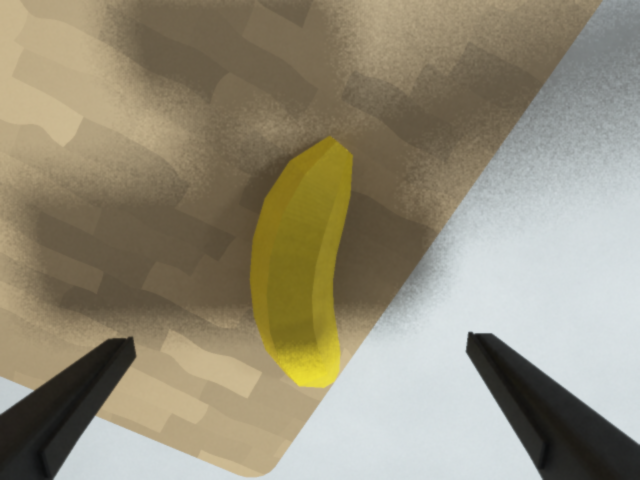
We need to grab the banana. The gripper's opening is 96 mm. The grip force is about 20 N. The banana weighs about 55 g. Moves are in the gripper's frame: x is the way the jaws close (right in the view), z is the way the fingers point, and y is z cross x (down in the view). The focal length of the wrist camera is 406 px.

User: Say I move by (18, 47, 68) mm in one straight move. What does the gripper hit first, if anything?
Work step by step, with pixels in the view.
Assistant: Path of the gripper's tip: (301, 343) to (345, 349)
Height above the table: 61 mm to -8 mm
After 76 mm, a finger hits the table at (448, 341).
Answer: The table

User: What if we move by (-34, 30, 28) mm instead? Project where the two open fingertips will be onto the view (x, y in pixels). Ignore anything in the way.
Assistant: (86, 376) and (342, 372)

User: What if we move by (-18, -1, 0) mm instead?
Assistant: (72, 344) and (405, 339)

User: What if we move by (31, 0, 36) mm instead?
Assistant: (258, 290) and (514, 287)

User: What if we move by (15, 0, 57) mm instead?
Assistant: (226, 269) and (453, 266)

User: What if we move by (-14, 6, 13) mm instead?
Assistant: (111, 339) and (406, 335)

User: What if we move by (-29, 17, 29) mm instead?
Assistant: (96, 342) and (355, 339)

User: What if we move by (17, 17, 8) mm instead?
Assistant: (205, 378) and (503, 373)

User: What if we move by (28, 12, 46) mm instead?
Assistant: (256, 306) and (491, 302)
